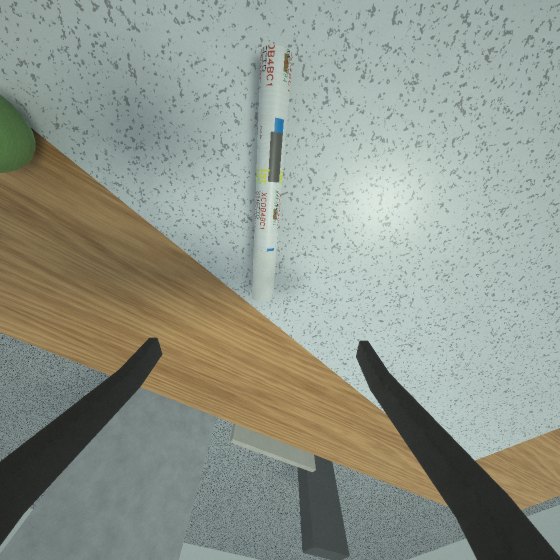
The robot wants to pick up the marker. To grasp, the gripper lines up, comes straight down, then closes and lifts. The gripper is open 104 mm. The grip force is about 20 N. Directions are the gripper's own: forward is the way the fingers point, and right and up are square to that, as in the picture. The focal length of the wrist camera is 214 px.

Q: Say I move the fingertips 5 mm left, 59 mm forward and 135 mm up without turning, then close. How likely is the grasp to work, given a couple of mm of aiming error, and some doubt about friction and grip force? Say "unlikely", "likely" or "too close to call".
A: likely
